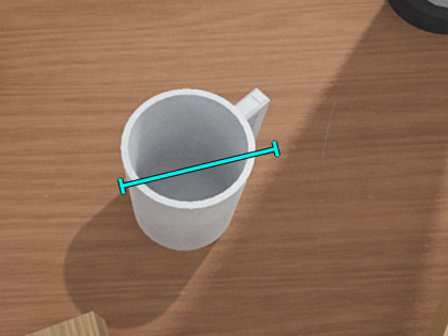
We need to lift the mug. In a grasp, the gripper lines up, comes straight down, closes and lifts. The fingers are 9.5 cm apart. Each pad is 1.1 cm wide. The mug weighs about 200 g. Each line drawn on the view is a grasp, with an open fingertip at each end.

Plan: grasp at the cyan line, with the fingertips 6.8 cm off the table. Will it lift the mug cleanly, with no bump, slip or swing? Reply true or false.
true
